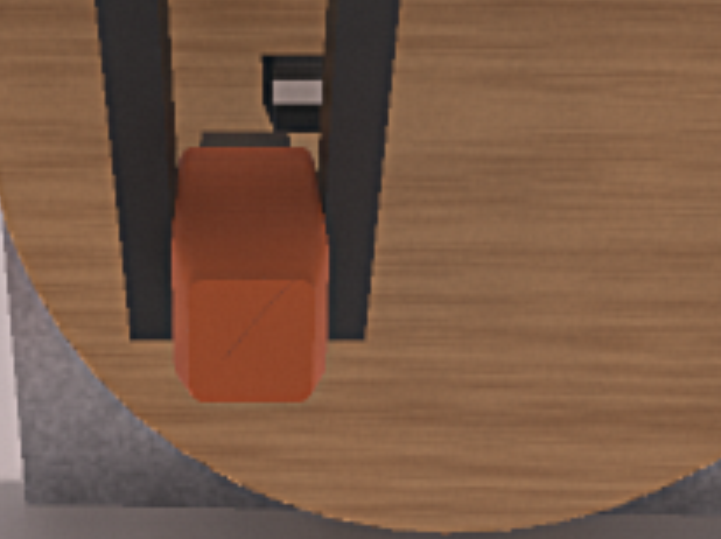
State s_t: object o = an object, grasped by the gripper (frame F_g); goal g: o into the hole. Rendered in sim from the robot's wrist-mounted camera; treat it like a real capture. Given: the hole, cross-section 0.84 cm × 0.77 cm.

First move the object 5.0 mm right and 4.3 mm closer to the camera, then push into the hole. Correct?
Not yet. Tilt the object's rear end 3° left, pivoting on its tip. Then make that move, and guide it straight in.
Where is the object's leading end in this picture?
[244, 170]
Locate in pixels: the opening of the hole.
[305, 94]
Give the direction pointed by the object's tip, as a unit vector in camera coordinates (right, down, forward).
[-0.01, -0.46, 0.89]
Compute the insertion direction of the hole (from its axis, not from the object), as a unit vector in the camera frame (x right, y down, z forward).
[0.04, -0.47, 0.88]
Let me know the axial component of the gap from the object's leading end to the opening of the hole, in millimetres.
11.5 mm
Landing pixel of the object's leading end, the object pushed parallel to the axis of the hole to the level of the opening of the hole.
[250, 132]
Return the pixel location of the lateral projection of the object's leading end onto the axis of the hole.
[303, 129]
